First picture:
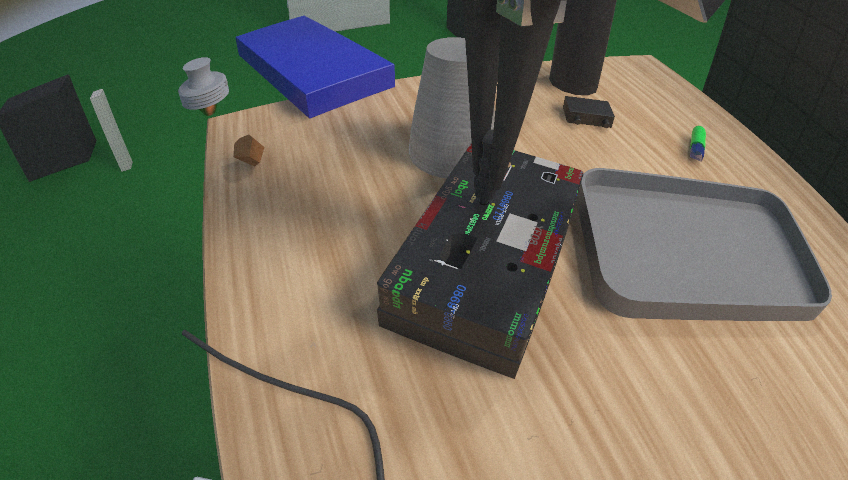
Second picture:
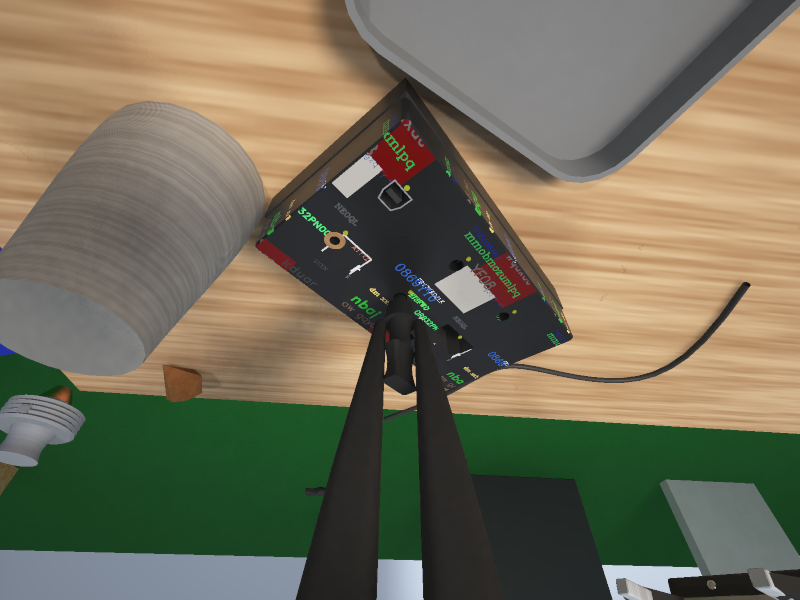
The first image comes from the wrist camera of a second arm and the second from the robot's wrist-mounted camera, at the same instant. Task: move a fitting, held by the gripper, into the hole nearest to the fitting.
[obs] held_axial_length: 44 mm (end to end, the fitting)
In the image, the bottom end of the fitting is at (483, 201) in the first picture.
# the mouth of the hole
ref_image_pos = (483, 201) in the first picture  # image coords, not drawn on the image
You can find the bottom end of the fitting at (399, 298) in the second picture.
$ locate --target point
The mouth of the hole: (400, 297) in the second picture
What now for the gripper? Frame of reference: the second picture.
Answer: It's lined up and straight, so push it straight in.
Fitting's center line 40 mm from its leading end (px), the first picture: (491, 142)
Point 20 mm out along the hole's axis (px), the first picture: (487, 173)
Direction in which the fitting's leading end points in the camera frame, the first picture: [-0.01, 0.69, 0.73]
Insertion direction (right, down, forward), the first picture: [-0.01, 0.69, 0.73]
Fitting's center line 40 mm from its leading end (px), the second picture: (399, 376)
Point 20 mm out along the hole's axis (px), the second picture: (400, 333)
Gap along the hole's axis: 0.4 mm
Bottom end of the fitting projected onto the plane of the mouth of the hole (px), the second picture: (399, 297)
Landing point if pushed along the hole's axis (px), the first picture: (483, 201)
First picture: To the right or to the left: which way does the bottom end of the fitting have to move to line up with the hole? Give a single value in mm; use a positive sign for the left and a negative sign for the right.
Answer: -0.1
